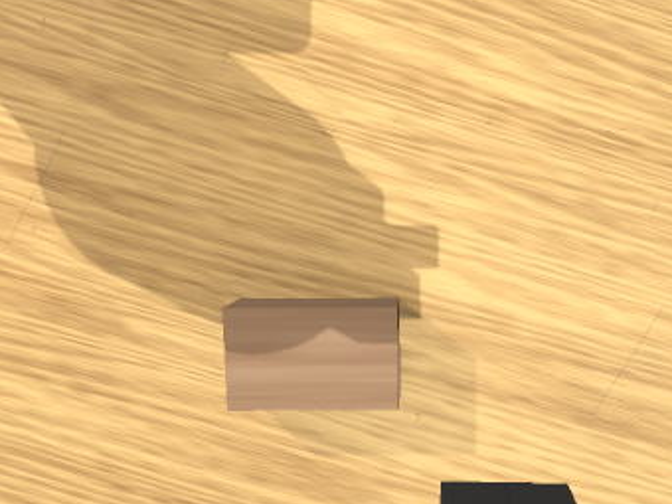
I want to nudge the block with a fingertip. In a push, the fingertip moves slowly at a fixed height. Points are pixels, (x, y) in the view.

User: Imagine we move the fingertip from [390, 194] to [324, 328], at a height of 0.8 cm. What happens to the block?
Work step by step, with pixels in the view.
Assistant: In the view, it goes mostly down.
The center of mass is at [316, 352].
The push's line passes through the center of mass.
Pushing down, through the center of mass, slides it with almost no turn.
Answer: It slides along with almost no turn.
